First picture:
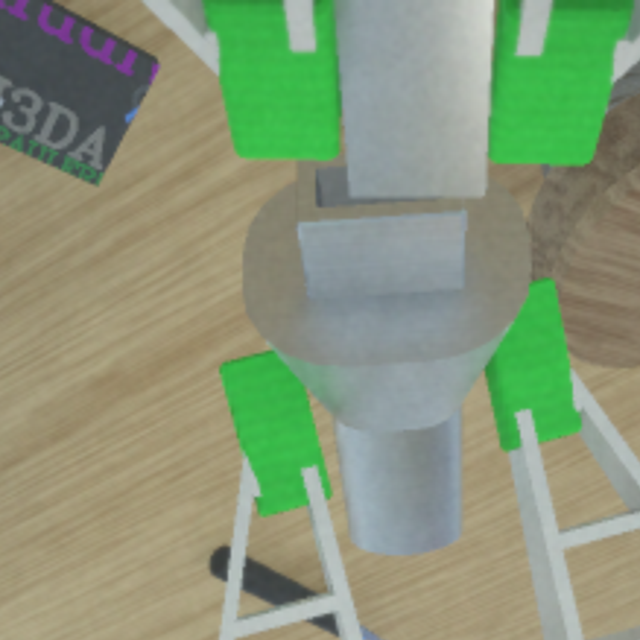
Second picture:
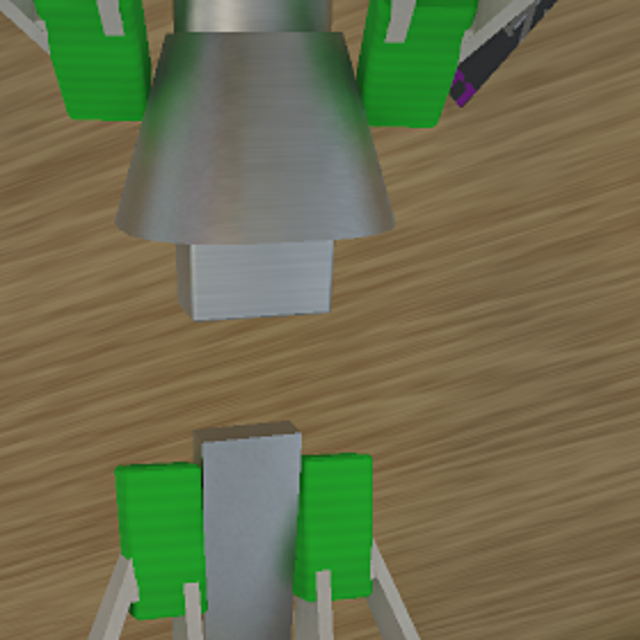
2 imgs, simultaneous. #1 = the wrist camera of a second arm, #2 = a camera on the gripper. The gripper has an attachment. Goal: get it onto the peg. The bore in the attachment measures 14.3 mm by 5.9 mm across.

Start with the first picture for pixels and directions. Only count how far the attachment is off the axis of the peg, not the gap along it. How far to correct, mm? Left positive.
-4 mm
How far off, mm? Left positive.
4 mm
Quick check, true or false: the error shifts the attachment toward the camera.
False
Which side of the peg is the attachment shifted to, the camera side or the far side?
The far side, 13 mm.
